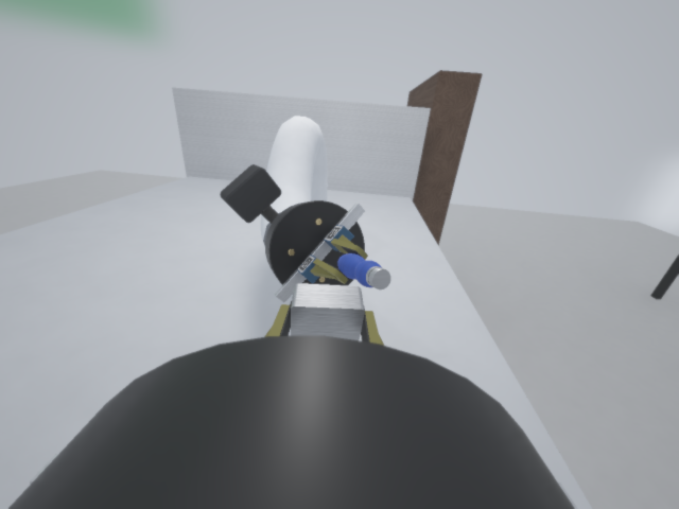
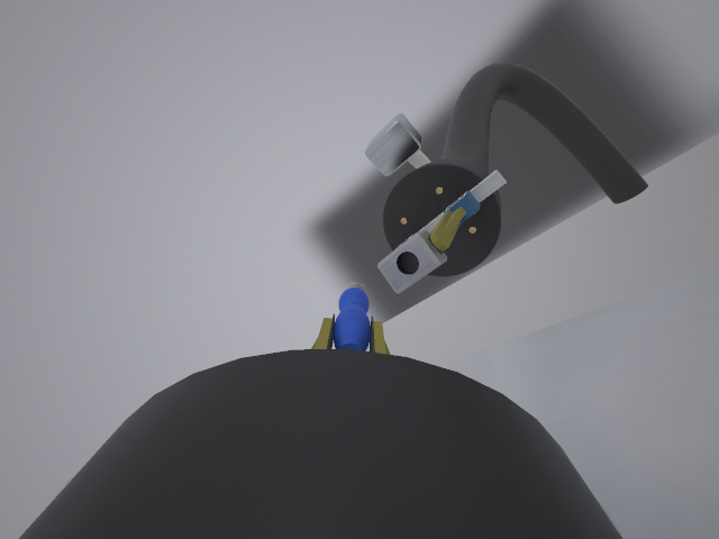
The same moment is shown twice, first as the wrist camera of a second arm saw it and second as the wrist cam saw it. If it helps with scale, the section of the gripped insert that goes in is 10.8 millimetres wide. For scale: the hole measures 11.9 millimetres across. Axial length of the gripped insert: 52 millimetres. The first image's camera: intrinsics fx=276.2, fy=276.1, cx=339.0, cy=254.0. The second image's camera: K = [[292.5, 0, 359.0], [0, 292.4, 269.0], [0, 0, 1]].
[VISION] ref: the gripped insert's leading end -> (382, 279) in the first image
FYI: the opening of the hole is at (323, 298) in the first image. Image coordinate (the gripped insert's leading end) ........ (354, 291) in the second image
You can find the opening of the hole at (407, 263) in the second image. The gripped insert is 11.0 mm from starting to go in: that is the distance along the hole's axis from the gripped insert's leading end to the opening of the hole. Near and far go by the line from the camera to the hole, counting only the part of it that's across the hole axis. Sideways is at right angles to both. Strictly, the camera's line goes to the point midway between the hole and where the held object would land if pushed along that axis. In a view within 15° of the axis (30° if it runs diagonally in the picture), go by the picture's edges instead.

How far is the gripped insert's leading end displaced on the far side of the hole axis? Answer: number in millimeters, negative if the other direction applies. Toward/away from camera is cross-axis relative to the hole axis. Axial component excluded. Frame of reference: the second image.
29

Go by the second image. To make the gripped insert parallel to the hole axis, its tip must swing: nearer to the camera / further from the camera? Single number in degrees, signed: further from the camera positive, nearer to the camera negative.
-22

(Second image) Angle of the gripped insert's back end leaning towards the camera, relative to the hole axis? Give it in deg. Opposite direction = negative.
22

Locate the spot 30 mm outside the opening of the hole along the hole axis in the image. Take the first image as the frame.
(324, 261)

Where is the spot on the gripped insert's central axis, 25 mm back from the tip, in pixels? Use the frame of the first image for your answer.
(360, 269)

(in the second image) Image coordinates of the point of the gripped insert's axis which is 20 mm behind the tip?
(353, 309)

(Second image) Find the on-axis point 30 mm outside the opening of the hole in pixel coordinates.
(381, 276)

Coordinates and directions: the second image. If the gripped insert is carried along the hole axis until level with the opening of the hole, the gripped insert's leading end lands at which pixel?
(365, 285)

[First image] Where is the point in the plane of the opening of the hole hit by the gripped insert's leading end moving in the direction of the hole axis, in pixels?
(385, 294)

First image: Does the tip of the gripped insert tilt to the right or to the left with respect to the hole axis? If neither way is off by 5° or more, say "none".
Right

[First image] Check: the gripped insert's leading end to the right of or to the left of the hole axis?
Right

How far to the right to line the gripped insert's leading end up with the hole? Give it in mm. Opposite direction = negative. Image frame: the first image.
-29
